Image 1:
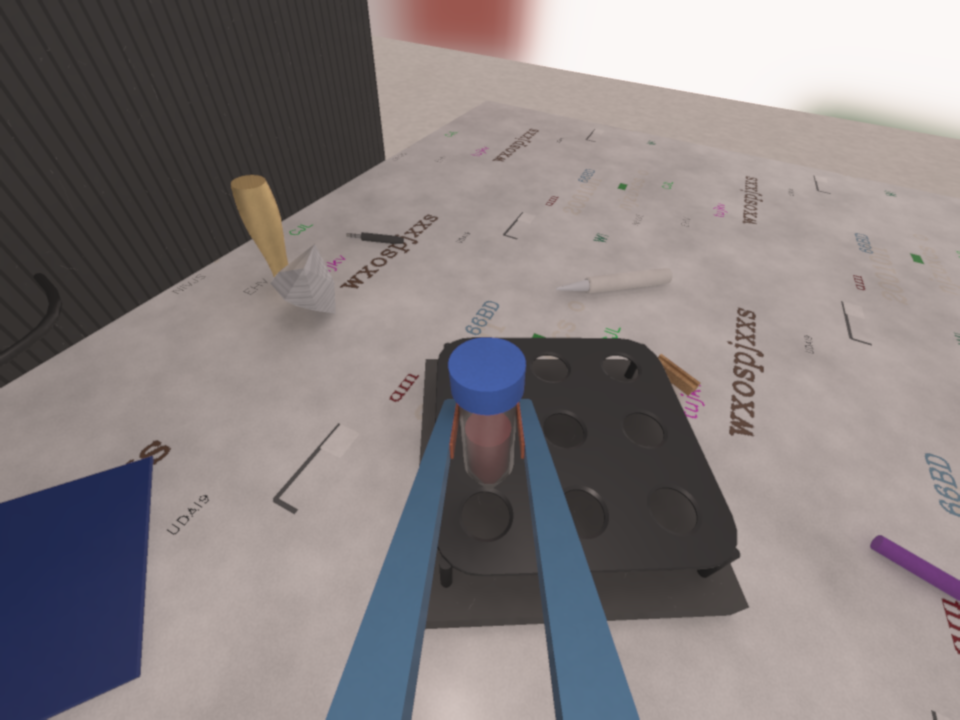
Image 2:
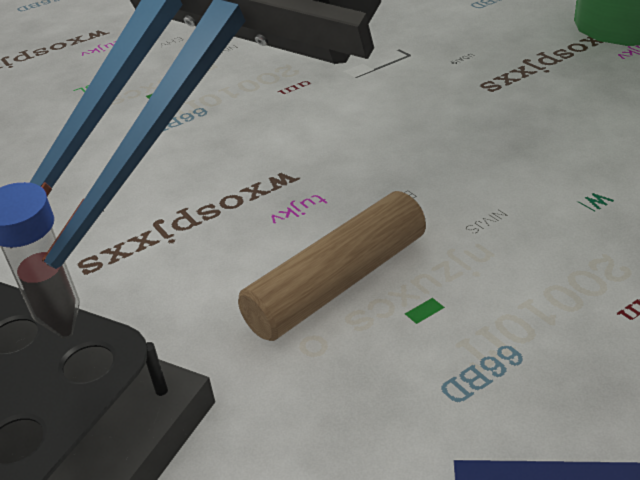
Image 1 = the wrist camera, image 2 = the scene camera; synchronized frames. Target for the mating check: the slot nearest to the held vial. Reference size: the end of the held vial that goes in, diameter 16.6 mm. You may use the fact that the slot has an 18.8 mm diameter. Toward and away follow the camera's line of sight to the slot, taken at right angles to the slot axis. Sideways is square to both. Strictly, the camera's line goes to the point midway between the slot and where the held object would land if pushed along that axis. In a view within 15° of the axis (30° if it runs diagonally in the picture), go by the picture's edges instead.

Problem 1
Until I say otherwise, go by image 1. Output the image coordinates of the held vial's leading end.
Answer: [489, 484]
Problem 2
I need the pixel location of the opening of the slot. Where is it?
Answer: [485, 513]
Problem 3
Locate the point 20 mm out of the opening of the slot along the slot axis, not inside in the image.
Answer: [489, 490]
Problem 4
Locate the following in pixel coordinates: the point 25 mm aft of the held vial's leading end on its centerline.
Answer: [488, 444]
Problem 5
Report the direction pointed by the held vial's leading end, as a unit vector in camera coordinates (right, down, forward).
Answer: [0.03, 0.72, 0.70]
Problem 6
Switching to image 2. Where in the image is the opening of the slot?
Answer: [87, 361]
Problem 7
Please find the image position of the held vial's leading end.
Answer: [66, 334]
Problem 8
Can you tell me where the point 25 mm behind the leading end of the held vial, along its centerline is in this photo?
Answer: [47, 286]
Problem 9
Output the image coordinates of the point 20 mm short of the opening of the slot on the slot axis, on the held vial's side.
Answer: [72, 323]
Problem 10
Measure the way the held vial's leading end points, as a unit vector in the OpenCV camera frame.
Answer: [0.04, 0.72, 0.69]
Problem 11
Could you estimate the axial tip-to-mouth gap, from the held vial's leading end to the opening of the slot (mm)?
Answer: 17.9
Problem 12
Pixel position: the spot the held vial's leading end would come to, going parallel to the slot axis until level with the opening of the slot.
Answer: [80, 368]
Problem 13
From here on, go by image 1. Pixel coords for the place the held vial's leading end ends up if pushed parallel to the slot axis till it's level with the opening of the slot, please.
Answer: [486, 504]
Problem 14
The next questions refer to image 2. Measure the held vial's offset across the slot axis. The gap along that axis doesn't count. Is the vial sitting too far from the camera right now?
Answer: No
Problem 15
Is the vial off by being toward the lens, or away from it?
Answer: Toward the lens, 1.8 mm.
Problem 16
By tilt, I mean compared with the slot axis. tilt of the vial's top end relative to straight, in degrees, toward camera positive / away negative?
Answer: +6°
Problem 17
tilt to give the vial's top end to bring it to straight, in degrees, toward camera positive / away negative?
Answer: -6°
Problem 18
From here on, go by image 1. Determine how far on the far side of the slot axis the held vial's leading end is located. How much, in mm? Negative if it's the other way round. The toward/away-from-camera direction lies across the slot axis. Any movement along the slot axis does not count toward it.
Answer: 3.6
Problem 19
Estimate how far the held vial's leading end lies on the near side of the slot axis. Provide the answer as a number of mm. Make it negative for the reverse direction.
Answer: -3.6
